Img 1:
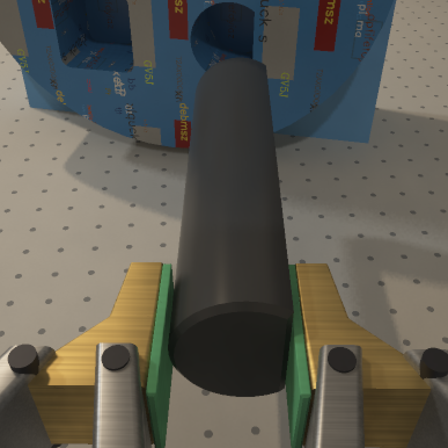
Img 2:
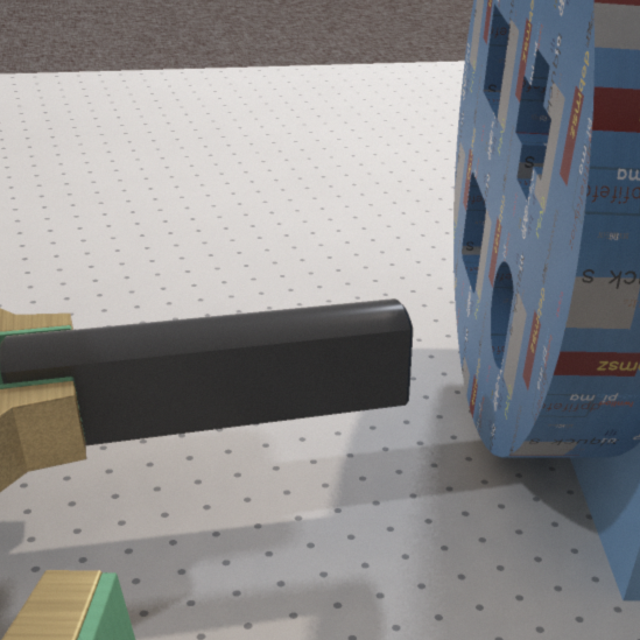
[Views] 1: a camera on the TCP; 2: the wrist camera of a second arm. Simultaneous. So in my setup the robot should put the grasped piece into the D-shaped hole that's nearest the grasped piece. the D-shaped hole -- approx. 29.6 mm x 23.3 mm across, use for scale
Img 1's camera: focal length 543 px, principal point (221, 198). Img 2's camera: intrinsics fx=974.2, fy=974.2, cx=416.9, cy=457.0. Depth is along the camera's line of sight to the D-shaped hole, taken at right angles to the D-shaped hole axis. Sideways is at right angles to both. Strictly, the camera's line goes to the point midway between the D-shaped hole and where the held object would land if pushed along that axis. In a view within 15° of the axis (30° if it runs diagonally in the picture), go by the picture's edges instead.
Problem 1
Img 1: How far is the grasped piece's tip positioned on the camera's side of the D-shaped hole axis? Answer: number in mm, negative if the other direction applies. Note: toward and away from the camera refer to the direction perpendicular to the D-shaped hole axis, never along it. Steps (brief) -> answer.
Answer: Img 1: tip at (239, 97), D-shaped hole at (229, 43)
Img 2: tip at (403, 351), D-shaped hole at (501, 315)
Let g be the gap along the axis, d the offset away from img 1's camera, and s the offset to the right in img 1
s ≈ 10.5 mm
In img 1 it looks 13.6 mm out along the axis: 0.4 g + 0.92 d - 0.06 s = 13.6
In img 2 it looks 26.1 mm out along the axis: 0.98 g + 0.17 d - 0.14 s = 26.1
Solving: g = 27.5 mm, d = 3.5 mm
Answer: -3.5
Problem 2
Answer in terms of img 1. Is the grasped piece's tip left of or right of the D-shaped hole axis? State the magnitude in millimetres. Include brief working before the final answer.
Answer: Tip at (239, 97), D-shaped hole at (229, 43)
Gap along the axis ≈ 27.6 mm
Pushed straight in, it lands at (252, 64)
Its miss has a component of 28.6 px right
Scale that way ≈ 2.74 px/mm
Offset = 28.6 / 2.74 = 10.4 mm
Answer: Right, 10.4 mm
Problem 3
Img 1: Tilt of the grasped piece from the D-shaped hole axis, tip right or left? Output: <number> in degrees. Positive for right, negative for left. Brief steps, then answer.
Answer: Tip at (239, 97)
50 mm back along its center line: (241, 191)
If it were straight, that would be at (205, 183)
The difference has a component of 35.7 px right
At about 3.88 px/mm, that's 35.7 / 3.88 = 9.2 mm
Its tail end leans asin(9.2 / 50) = 11° that way, so its tip points left
Answer: -11
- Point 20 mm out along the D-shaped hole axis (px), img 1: (218, 65)
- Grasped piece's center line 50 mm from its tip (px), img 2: (217, 372)
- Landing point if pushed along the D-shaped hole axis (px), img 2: (503, 353)
